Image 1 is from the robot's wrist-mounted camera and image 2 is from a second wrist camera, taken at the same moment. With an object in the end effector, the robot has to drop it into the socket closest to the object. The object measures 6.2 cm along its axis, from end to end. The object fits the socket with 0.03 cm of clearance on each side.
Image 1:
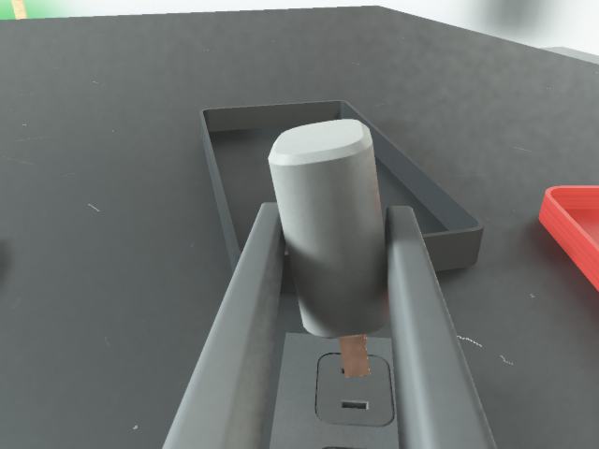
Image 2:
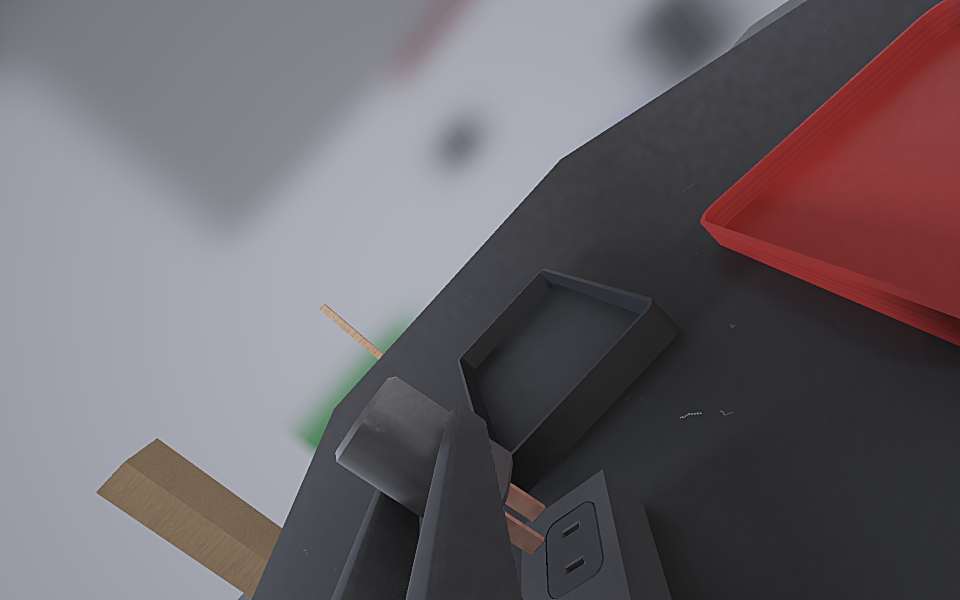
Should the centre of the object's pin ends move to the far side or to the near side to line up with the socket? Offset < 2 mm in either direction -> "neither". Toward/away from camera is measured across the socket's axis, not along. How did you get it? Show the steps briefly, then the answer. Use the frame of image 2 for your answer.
Image 2: tip at (539, 530), socket at (572, 546)
Image 1: tip at (356, 359), socket at (354, 386)
Let g be the gap along the axis, d the offset away from image 2's camera, and s the offset downward in image 2
s ≈ 2.3 mm
In image 2 it looks 9.8 mm out along the axis: 0.81 g + 0.59 d - 0.01 s = 9.8
In image 1 it looks 0.1 mm across the axis (right is positive): -0.64 d - 0.77 s = 0.1
Solving: g = 14.3 mm, d = -2.9 mm
=> far side
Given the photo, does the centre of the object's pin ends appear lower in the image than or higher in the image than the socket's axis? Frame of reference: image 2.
lower
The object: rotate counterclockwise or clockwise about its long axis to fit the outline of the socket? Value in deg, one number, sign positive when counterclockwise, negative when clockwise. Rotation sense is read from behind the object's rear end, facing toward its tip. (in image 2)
-1
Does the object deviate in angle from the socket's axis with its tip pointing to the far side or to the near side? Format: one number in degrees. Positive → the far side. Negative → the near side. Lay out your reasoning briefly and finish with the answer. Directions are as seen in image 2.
If it were straight, the object would be seen about 58° from end-on
It's seen about 68° from end-on
Its rear end leans 68 - 58 = 10° to the far side, so its tip points to the near side
=> -10
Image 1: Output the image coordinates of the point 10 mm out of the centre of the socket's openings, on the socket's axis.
(356, 361)
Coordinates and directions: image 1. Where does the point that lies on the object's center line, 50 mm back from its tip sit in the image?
(327, 184)
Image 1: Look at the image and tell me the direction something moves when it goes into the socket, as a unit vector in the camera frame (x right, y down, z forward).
[0.00, 0.87, 0.49]
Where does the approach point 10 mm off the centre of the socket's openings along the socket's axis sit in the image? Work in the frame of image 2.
(549, 527)
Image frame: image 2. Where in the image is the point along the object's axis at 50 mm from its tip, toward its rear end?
(396, 435)
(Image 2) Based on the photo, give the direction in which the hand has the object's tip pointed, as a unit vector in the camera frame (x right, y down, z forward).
[0.83, 0.56, 0.03]
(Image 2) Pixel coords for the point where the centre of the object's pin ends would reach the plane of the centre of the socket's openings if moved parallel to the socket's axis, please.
(572, 557)
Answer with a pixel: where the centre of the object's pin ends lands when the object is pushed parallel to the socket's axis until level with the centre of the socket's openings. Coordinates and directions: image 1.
(353, 396)
